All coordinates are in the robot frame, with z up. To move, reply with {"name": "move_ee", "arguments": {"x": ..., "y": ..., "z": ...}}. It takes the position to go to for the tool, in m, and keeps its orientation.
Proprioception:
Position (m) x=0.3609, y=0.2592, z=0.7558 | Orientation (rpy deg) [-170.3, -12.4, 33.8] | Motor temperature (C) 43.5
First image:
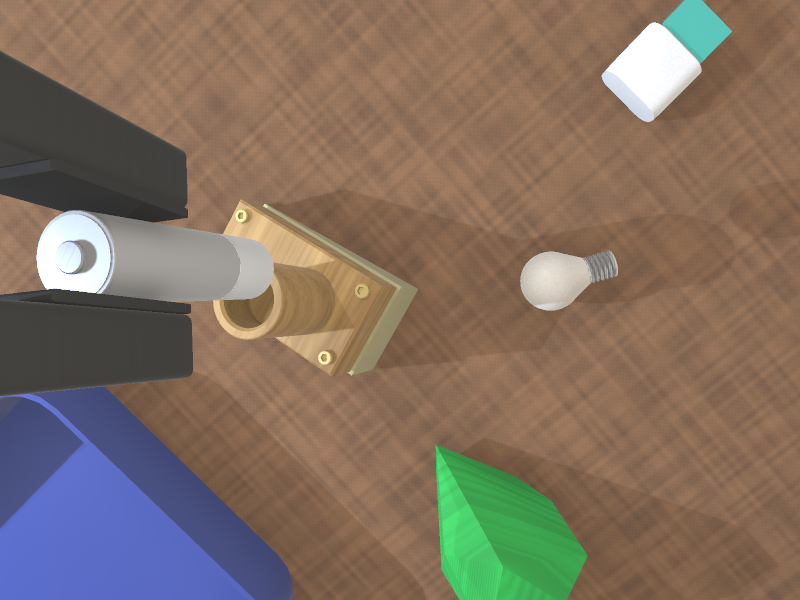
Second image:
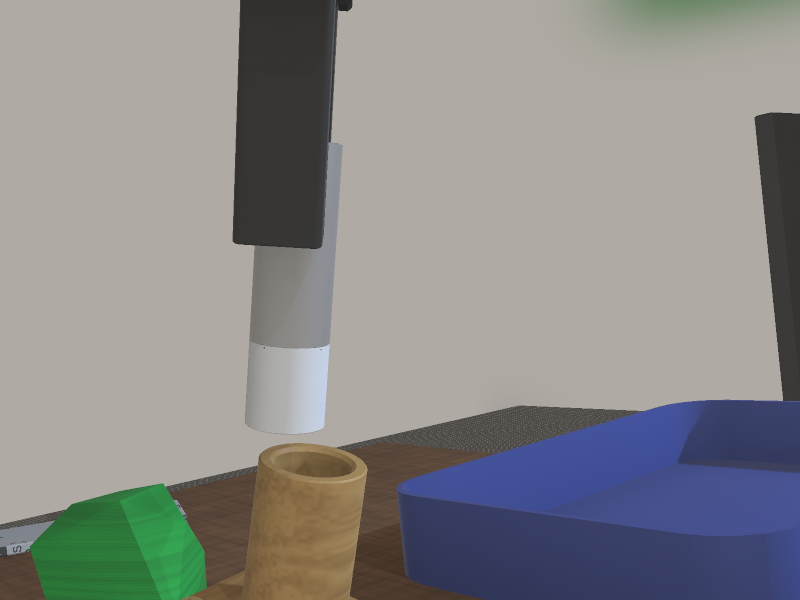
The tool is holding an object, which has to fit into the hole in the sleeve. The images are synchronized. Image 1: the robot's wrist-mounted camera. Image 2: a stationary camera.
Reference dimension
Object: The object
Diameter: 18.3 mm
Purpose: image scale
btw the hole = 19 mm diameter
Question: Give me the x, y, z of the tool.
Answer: x=0.3609, y=0.2592, z=0.7558

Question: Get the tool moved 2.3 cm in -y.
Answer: {"name": "move_ee", "arguments": {"x": 0.3609, "y": 0.2362, "z": 0.7558}}

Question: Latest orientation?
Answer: [-170.3, -12.4, 33.8]
